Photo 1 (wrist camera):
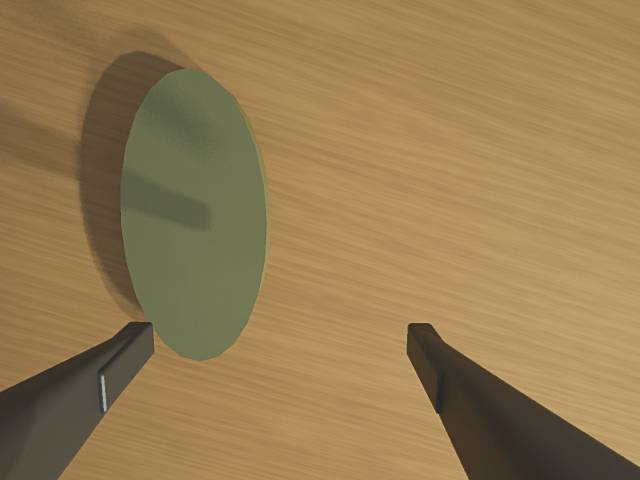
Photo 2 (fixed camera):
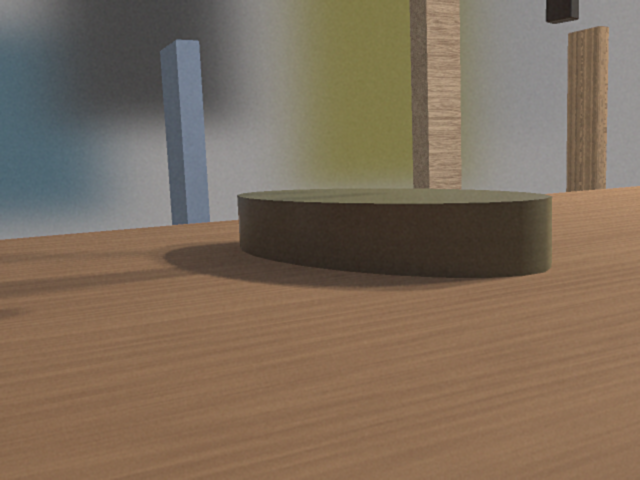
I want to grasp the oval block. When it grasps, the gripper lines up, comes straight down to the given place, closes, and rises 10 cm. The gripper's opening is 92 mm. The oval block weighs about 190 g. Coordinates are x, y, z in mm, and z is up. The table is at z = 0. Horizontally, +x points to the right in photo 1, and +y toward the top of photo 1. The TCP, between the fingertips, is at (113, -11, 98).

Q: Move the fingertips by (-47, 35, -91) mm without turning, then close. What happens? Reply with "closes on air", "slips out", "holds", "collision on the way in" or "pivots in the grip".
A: holds

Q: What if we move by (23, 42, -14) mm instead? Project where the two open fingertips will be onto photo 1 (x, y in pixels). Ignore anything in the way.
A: (221, 218) and (463, 220)

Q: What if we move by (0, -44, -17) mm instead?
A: (175, 421) and (394, 421)

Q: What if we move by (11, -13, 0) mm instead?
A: (185, 369) and (434, 370)
